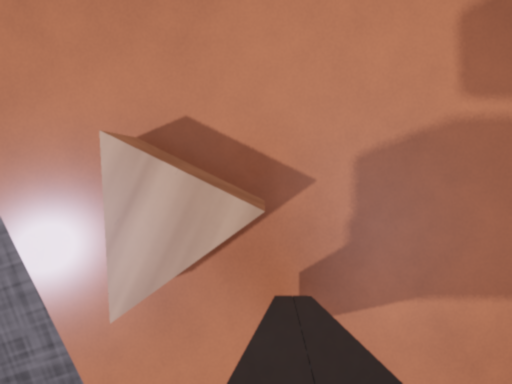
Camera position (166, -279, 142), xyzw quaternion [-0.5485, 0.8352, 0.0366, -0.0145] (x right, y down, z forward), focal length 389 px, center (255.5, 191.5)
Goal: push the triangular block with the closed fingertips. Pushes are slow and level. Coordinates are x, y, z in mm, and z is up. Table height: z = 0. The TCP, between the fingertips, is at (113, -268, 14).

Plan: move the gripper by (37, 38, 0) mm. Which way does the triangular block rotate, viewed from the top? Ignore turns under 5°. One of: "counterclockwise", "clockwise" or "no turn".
clockwise
